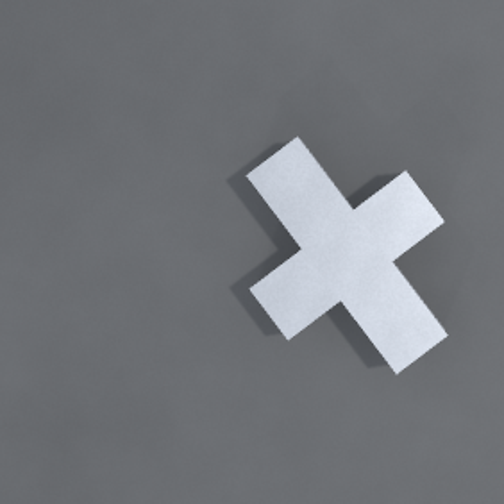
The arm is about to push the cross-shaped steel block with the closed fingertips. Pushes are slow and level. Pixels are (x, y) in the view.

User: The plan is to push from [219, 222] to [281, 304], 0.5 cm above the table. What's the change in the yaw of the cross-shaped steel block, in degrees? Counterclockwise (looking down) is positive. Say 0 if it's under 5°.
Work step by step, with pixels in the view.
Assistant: In the view, it goes mostly down.
The center of mass is at [347, 253].
The push's line passes left of the center of mass.
Pushing down, left of the center of mass, turns it counterclockwise.
Answer: 25
